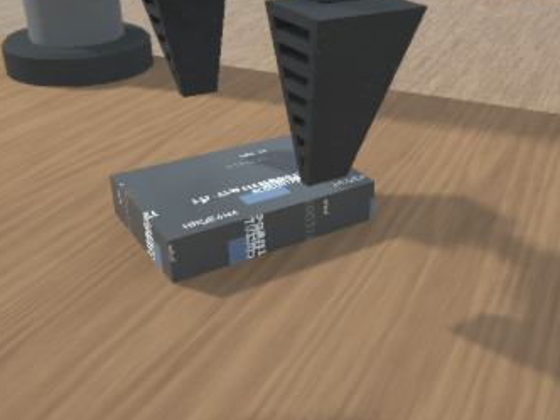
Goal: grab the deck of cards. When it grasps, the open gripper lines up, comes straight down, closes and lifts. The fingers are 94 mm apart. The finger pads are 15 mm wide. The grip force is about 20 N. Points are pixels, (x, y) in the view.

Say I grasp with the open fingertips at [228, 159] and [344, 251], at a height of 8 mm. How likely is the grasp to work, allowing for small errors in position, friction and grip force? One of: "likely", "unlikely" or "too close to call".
likely
